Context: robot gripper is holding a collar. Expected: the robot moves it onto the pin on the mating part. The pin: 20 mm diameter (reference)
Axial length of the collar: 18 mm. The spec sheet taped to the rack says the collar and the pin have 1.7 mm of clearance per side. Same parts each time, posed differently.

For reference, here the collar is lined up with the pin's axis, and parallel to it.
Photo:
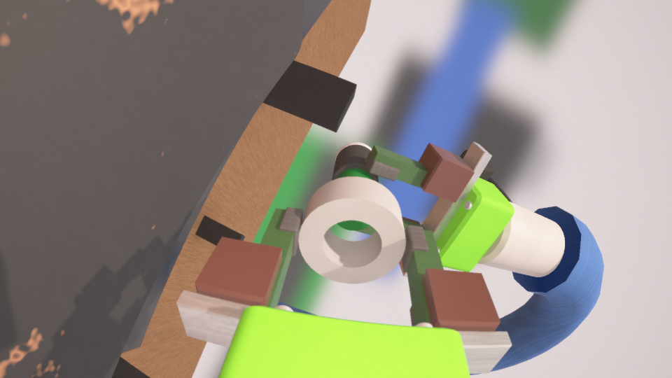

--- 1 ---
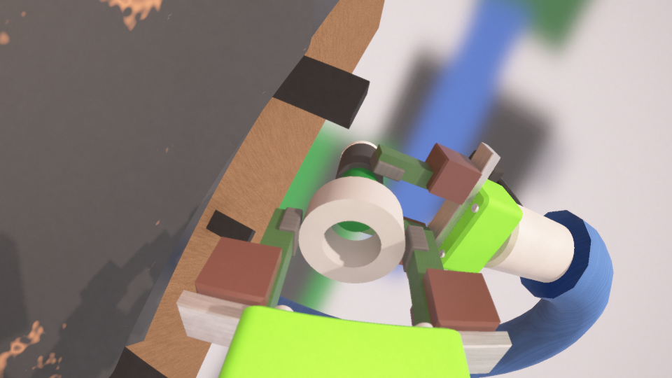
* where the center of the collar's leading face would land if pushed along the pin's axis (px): (355, 216)
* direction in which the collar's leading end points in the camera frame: [0.12, -0.47, 0.87]

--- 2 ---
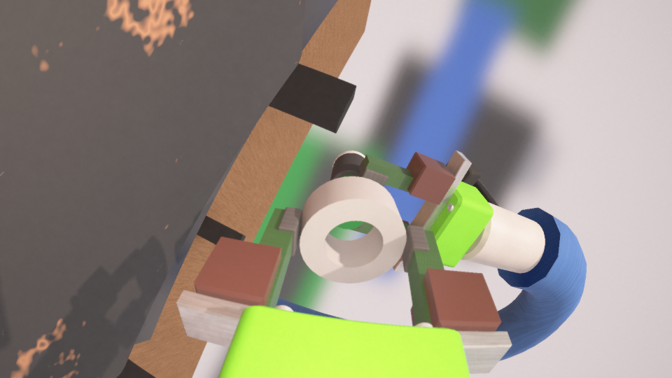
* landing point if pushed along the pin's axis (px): (351, 191)
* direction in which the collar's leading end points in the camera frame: [-0.05, -0.47, 0.88]

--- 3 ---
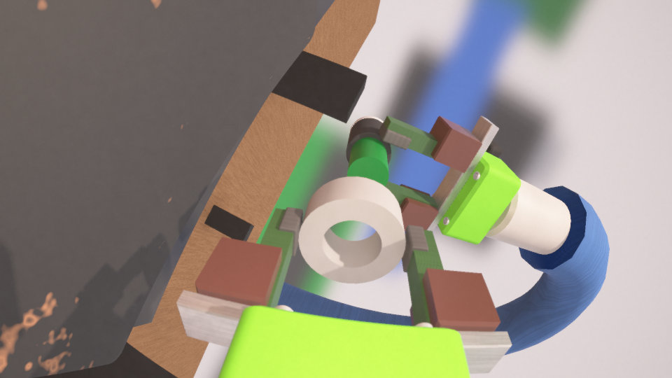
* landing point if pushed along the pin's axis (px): (356, 195)
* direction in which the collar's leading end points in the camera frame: [0.08, -0.46, 0.88]

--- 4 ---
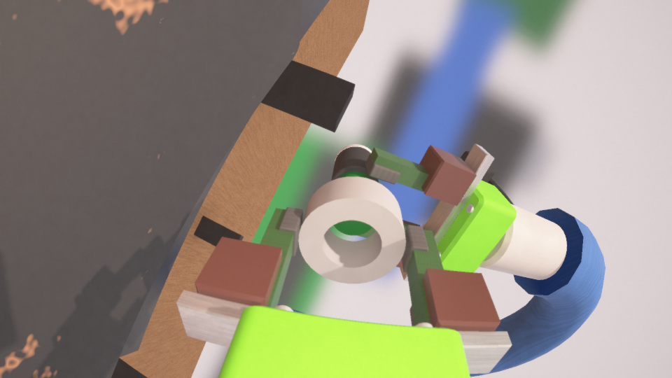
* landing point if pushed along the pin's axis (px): (353, 217)
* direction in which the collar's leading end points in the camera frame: [0.07, -0.46, 0.89]
